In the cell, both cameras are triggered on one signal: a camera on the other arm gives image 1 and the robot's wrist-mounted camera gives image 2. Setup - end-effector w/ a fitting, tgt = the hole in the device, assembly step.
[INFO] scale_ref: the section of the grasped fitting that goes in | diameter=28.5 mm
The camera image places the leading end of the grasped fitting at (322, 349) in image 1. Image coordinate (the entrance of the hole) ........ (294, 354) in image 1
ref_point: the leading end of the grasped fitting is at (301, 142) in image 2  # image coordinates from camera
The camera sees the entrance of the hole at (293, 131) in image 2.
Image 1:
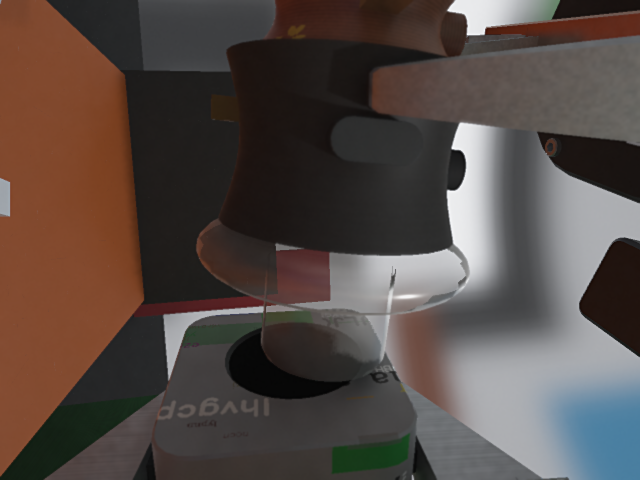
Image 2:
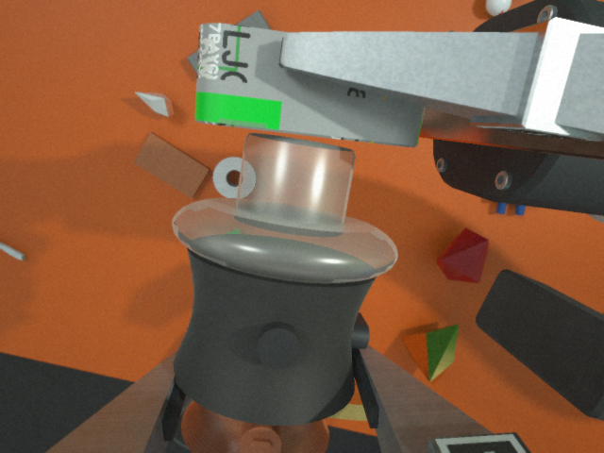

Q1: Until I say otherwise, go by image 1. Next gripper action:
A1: Tilt the fitting's back end 5° to the left and 4° toward the viewer, pivoting on its leading end. Shift the fitting 7 mm to the left and 1 mm away from the viewer. Then push it straight in.
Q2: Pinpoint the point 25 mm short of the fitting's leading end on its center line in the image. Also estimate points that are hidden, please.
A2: (333, 245)
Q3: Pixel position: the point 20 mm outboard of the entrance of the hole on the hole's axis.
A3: (293, 276)
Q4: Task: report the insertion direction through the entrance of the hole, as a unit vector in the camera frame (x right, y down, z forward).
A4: [-0.01, 0.96, 0.28]
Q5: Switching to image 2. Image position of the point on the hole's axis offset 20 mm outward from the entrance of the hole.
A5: (285, 204)
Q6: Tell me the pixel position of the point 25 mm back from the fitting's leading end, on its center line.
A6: (286, 237)
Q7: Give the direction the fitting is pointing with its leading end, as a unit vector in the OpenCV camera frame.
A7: [0.16, -0.98, -0.14]
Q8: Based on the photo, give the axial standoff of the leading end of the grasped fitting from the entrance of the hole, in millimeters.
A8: 2
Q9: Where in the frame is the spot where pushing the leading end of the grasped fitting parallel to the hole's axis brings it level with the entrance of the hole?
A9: (302, 133)
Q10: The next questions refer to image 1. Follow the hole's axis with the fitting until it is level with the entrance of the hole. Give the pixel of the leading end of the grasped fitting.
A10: (322, 357)
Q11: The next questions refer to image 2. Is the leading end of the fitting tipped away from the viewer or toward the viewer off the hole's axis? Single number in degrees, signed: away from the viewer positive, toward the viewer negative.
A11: 6
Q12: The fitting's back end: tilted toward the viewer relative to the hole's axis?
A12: Yes
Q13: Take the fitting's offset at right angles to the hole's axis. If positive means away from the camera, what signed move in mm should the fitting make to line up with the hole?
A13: +6 mm
